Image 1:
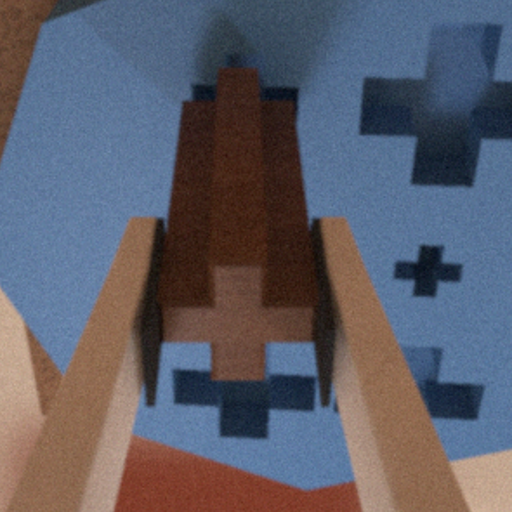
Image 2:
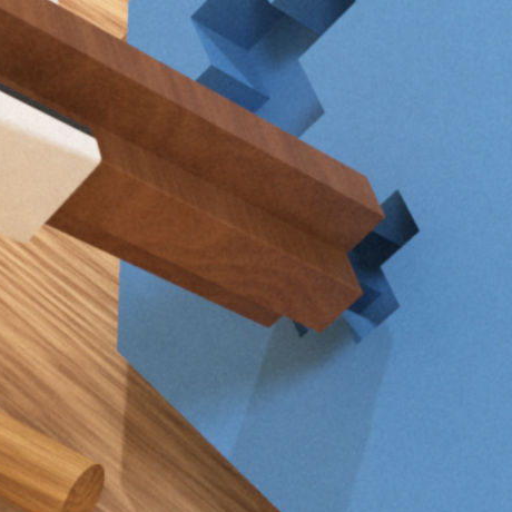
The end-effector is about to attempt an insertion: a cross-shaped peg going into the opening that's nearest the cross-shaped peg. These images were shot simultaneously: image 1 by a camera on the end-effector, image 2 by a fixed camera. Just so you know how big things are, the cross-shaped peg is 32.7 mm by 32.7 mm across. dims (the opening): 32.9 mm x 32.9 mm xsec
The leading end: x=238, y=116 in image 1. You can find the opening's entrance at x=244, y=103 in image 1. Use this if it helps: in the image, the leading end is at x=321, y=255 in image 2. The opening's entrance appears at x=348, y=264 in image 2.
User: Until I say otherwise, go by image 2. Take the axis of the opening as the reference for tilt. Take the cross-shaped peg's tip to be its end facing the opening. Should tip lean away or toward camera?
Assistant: away
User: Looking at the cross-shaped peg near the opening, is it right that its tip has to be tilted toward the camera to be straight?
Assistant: No
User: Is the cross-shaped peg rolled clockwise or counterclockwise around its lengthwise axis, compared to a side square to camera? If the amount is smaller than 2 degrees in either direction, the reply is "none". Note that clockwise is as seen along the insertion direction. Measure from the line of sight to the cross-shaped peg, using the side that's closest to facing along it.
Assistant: Clockwise
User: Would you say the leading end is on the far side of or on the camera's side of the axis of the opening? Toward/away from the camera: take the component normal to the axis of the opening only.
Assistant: Camera's side
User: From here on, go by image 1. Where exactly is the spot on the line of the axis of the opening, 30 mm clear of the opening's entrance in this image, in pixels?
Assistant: x=238, y=153
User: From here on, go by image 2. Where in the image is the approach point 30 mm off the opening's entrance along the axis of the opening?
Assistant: x=242, y=210
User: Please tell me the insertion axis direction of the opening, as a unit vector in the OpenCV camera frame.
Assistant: [0.72, 0.36, 0.59]
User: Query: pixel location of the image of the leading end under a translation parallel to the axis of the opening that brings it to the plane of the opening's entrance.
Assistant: x=351, y=270
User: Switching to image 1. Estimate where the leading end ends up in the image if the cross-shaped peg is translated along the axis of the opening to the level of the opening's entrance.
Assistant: x=239, y=102
